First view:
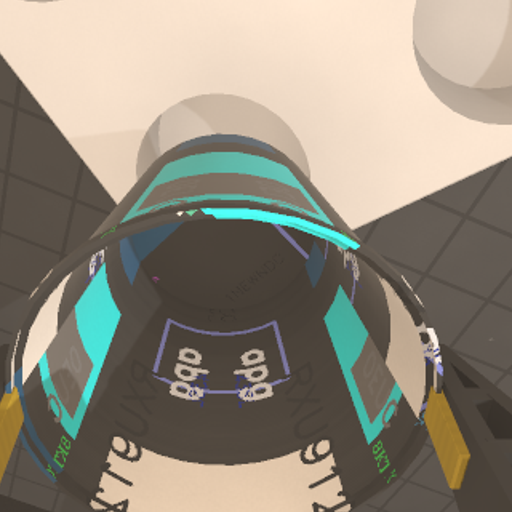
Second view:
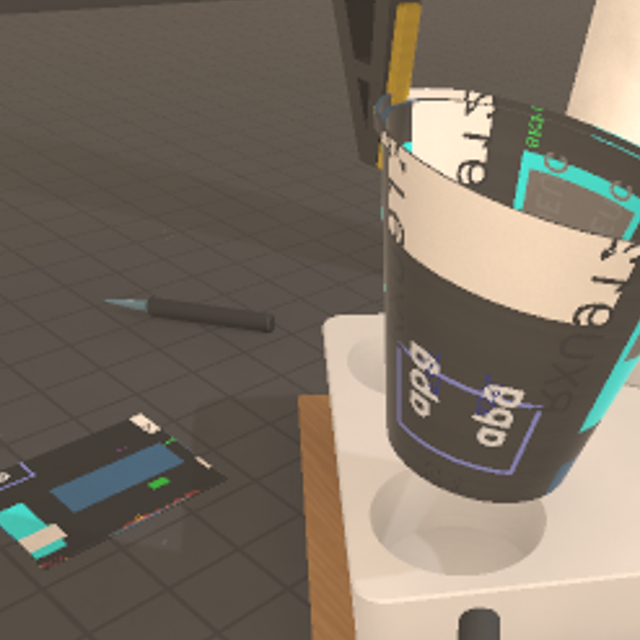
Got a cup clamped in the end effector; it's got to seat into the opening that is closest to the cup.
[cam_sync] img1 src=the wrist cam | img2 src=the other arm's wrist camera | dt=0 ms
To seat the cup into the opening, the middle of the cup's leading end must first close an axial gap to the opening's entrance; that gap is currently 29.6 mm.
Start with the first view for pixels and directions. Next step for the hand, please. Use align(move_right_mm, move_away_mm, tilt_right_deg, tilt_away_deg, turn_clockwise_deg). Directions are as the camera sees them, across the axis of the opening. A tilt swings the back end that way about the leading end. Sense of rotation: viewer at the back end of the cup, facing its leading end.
align(-5.0, 1.9, -8, 7, 0)
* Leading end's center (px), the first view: [223, 229]
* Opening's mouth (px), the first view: [222, 183]
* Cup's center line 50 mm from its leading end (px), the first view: [223, 327]
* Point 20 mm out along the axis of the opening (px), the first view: [211, 213]
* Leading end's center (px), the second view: [479, 441]
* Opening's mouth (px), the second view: [459, 513]
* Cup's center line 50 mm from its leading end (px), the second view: [525, 279]
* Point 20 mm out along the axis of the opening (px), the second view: [461, 463]
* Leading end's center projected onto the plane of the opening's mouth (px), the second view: [475, 517]
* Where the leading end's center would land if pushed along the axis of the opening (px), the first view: [238, 184]
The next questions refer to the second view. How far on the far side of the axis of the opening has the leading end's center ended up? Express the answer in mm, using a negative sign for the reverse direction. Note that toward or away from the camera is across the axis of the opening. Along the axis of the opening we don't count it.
-2
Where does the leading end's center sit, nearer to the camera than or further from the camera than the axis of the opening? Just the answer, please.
Nearer
